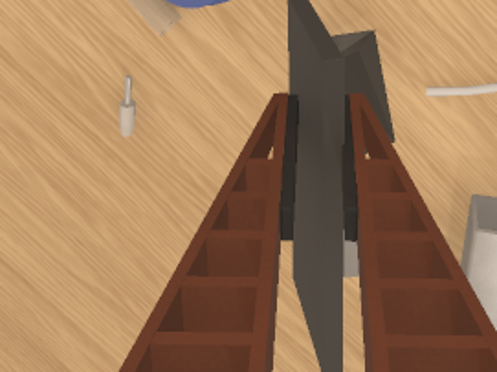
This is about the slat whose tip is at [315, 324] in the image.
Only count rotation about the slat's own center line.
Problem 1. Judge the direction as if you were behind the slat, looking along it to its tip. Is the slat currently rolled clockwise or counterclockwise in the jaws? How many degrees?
15° counterclockwise
